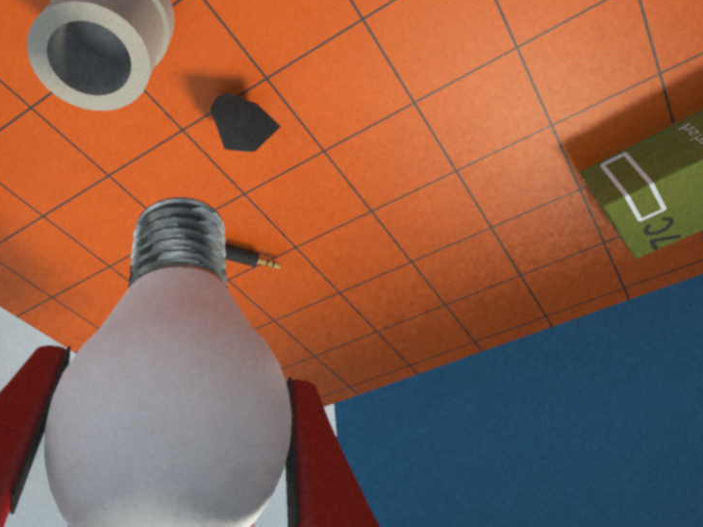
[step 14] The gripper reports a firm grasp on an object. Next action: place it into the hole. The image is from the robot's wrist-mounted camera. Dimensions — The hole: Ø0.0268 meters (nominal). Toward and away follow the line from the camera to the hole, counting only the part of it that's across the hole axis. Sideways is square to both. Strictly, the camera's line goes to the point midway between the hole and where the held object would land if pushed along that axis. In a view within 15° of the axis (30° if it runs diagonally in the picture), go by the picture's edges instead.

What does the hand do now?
Tilt the object's tail end 6.7 deg left, pivoting on its leading end. Shift the object 42.7 mm left and 13.5 mm toward the camera. Then push it straight in.
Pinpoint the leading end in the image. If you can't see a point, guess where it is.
(180,226)
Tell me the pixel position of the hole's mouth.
(89,59)
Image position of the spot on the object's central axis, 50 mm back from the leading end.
(174,391)
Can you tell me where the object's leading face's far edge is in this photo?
(167,252)
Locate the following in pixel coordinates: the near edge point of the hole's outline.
(99,24)
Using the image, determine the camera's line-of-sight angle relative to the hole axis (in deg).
32.3 deg
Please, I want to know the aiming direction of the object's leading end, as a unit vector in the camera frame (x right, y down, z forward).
[-0.13, -0.63, 0.77]
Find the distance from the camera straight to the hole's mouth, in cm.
18.7 cm
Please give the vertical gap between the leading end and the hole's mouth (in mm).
46.1 mm
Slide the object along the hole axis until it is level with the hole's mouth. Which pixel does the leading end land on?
(198,136)
